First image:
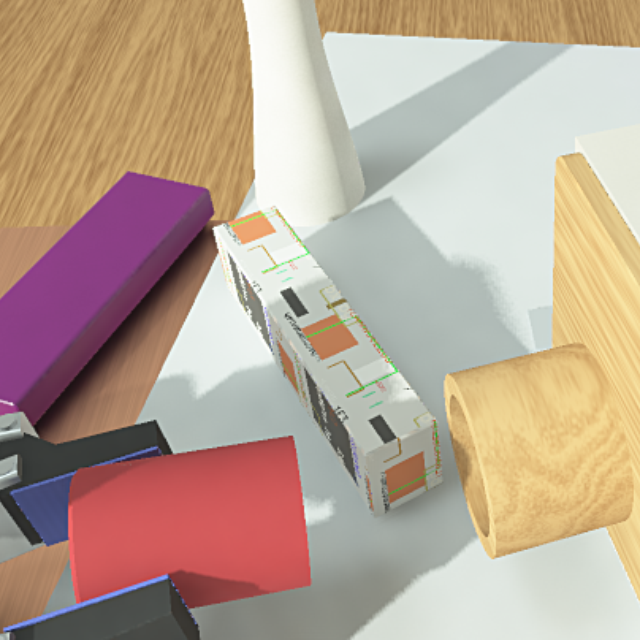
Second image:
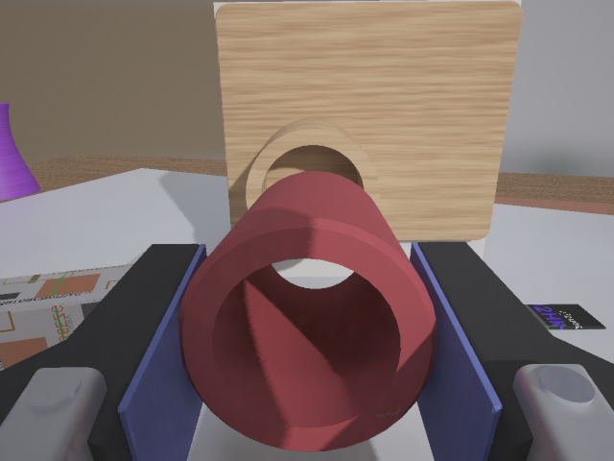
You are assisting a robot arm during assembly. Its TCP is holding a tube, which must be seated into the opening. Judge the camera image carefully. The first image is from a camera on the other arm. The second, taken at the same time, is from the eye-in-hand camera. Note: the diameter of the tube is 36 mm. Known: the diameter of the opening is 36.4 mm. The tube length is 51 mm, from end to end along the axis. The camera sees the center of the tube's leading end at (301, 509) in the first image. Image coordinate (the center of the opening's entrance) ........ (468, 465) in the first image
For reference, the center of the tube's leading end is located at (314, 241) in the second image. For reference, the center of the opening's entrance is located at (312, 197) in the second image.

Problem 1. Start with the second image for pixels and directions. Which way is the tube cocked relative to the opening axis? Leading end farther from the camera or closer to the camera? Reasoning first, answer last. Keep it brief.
If it were straight, the tube would be seen about 22° from end-on
It's seen about 17° from end-on
Its tail end leans 22 - 17 = 5° closer to the camera, so its leading end points farther from the camera
=> Farther

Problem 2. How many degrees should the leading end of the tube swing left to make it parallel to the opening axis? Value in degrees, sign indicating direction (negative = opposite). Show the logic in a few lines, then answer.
Leading end at (314, 241)
50 mm back along its center line: (305, 345)
If it were straight, that would be at (321, 373)
The difference has a component of 13.7 px left
At about 7.18 px/mm, that's 13.7 / 7.18 = 1.9 mm
Its tail end leans asin(1.9 / 50) = 2° that way, so its leading end points right
=> +2

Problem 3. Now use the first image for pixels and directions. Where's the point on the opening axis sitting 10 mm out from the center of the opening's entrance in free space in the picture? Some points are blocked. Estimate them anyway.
(430, 475)

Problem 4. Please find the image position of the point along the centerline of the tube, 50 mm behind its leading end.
(84, 547)

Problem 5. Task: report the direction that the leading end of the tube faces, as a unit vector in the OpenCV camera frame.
[0.96, -0.11, 0.25]

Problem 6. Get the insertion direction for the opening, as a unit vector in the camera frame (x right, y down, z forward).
[0.95, -0.20, 0.23]

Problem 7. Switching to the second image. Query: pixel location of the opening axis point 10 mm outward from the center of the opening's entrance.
(313, 205)

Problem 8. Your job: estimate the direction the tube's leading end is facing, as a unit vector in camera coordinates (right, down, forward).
[0.04, -0.26, 0.97]

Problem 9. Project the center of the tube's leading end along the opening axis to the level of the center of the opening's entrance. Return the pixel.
(312, 196)

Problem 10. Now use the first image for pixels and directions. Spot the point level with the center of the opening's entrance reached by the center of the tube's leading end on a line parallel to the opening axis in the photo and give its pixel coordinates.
(468, 464)

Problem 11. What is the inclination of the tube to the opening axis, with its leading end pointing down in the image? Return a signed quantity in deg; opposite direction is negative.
+5

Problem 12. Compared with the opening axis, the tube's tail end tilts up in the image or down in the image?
Up

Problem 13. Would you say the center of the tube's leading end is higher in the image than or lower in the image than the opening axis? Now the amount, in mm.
Higher, 0.1 mm
